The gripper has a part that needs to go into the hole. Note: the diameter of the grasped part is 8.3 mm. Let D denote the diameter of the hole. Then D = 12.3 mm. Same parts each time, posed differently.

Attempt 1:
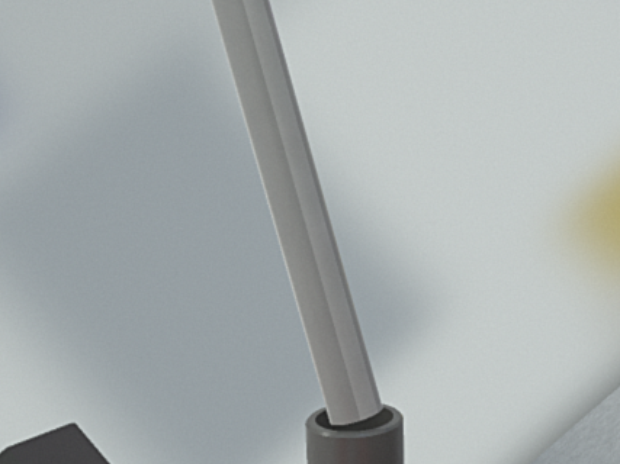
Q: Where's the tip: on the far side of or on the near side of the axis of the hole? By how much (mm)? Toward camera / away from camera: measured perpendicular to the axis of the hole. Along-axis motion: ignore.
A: near side, 2.3 mm
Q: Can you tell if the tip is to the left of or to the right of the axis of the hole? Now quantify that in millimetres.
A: right, 0.3 mm
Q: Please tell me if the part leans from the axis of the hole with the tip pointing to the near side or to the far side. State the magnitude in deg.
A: near side, 5.9°
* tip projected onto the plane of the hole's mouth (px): (356, 422)

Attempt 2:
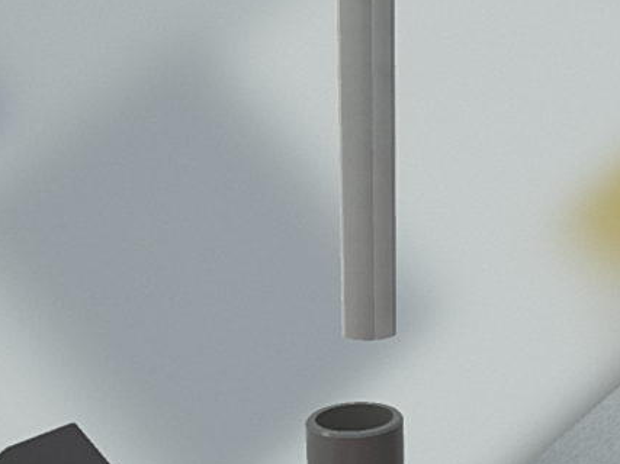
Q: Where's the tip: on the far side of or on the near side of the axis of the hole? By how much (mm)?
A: near side, 1.1 mm
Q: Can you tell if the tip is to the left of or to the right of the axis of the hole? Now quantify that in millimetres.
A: right, 2.7 mm
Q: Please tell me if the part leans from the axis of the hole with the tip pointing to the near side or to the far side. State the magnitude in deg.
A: far side, 0.8°
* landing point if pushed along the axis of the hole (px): (372, 418)

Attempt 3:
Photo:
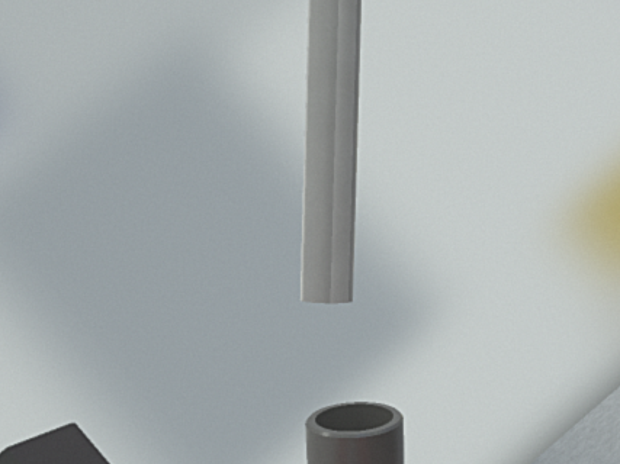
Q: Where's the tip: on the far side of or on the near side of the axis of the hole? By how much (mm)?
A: far side, 4.4 mm
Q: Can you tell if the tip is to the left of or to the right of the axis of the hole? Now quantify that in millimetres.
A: left, 3.7 mm
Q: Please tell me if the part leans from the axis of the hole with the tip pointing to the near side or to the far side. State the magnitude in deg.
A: near side, 5.1°
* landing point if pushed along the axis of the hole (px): (330, 409)

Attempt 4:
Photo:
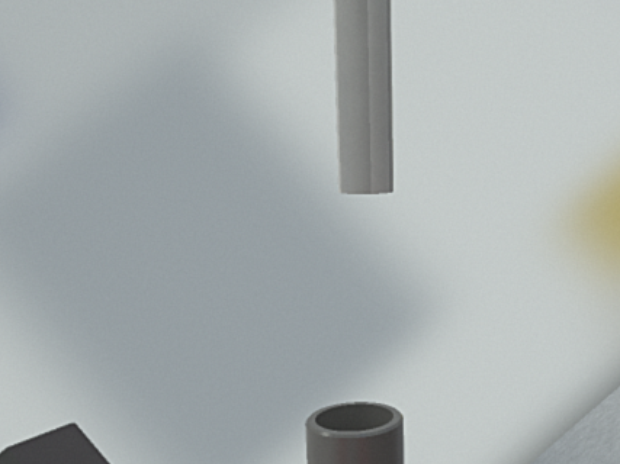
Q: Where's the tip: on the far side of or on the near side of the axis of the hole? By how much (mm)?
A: near side, 0.6 mm
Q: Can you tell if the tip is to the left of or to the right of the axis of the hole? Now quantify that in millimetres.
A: right, 2.8 mm
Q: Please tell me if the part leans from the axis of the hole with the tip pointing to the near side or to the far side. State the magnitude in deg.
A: far side, 2.5°
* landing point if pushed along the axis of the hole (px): (372, 417)
